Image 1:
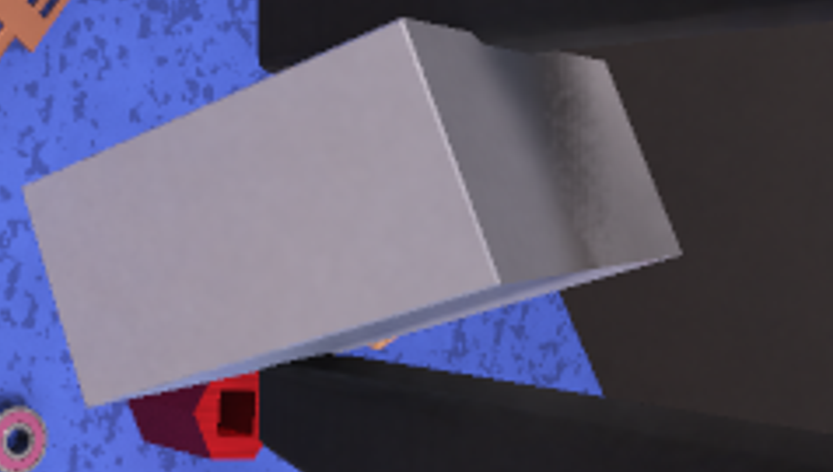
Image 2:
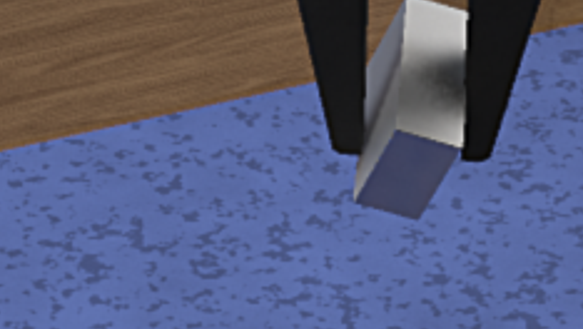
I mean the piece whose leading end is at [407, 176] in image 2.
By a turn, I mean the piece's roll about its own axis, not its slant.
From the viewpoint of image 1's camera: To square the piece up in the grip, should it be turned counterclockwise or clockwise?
clockwise
